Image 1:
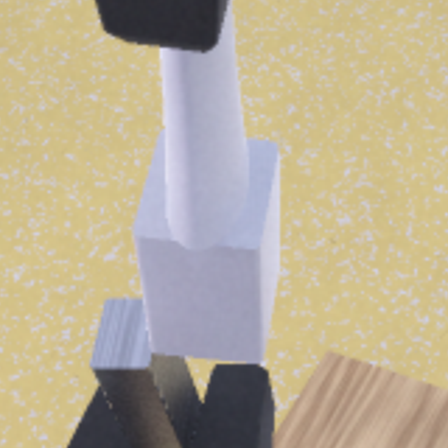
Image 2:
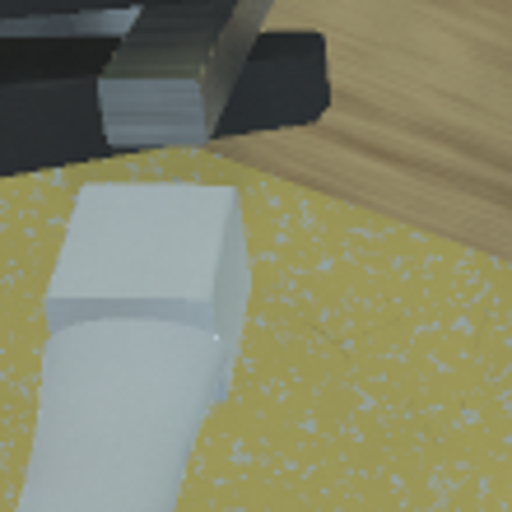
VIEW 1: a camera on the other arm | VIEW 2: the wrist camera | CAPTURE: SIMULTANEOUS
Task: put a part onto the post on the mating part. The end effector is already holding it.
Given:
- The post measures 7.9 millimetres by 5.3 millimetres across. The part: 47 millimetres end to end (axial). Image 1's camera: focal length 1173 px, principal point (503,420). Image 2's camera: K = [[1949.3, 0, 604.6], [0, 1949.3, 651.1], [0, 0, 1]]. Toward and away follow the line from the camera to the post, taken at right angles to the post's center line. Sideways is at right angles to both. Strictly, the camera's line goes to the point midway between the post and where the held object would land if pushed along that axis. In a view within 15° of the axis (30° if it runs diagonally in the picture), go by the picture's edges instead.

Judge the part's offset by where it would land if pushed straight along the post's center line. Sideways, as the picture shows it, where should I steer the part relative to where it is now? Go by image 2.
Further left

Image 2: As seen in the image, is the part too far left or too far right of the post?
Too far right

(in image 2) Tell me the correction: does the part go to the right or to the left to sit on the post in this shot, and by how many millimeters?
To the left, 5.0 millimeters

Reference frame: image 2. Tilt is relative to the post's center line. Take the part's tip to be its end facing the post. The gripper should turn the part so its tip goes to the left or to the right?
So the tip goes to the right.

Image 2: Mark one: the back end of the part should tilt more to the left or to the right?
left

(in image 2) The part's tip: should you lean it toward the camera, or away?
away

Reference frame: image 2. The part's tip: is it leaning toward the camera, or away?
toward

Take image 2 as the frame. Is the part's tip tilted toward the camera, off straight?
Yes.

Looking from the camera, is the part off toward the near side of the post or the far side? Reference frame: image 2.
Far side

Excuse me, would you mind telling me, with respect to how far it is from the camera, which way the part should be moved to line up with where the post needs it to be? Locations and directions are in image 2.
Nearer the camera

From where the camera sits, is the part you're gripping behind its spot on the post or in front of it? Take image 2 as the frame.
Behind
